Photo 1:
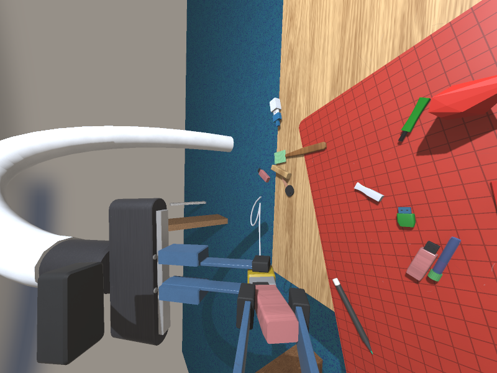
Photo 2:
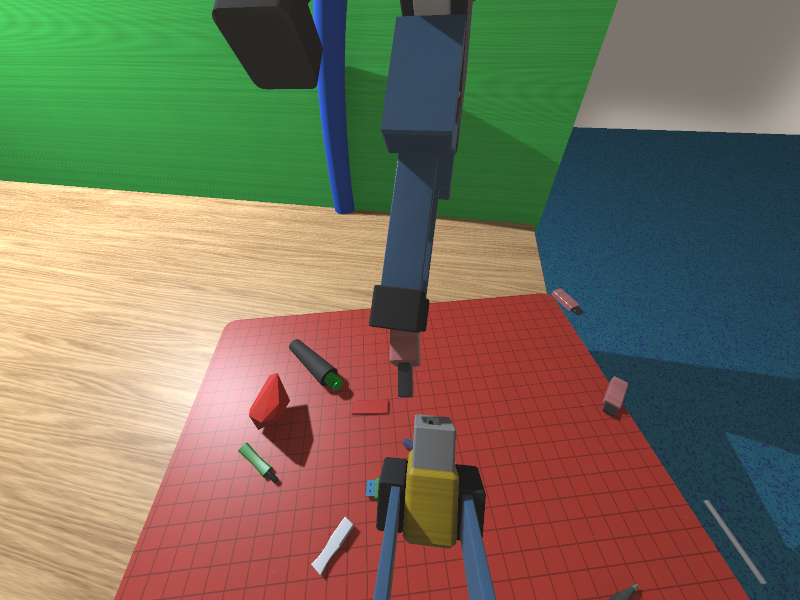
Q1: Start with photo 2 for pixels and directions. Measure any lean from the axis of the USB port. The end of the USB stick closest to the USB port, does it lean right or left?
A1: It leans right.
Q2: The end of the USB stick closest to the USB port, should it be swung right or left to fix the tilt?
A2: It should be swung left.
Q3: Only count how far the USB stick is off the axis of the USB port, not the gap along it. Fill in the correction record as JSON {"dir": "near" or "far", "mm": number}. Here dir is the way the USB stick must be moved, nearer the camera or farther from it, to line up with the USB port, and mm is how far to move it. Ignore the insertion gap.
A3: {"dir": "far", "mm": 2.7}
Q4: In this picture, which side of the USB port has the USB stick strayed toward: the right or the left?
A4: It has strayed toward the left.
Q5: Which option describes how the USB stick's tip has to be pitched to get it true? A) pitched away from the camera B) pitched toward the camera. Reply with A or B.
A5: A
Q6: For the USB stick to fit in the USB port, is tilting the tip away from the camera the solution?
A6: Yes
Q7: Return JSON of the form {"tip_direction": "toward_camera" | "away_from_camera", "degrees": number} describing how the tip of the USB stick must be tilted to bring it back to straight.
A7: {"tip_direction": "away_from_camera", "degrees": 8}
